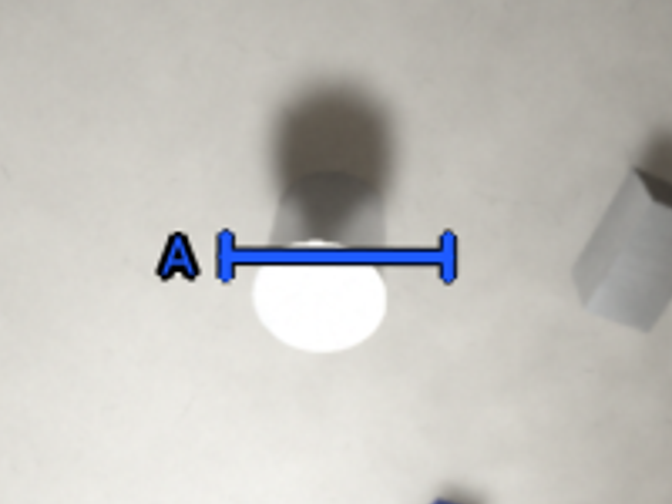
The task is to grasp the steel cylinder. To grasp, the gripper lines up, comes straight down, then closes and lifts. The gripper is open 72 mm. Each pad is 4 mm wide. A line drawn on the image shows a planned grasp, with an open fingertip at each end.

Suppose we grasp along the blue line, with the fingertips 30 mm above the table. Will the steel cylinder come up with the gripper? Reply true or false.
true
